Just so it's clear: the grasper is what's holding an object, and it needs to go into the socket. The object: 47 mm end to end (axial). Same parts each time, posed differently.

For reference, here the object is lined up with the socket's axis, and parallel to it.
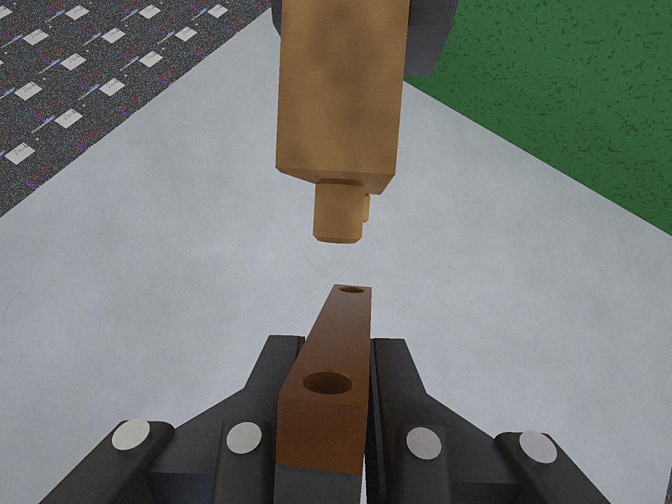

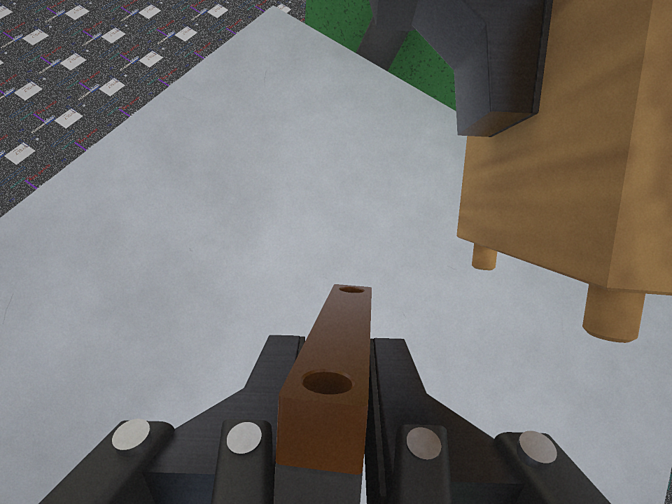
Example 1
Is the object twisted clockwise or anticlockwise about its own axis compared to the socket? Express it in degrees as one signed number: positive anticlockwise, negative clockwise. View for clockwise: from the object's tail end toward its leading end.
2
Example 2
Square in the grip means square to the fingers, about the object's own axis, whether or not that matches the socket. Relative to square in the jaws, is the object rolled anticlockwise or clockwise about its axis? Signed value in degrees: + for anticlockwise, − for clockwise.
0
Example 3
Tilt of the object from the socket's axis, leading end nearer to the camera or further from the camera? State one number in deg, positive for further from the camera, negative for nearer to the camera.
0
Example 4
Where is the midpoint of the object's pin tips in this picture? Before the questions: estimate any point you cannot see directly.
[524, 291]
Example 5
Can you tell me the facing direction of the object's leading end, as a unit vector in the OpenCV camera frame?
[-0.06, 0.99, 0.13]
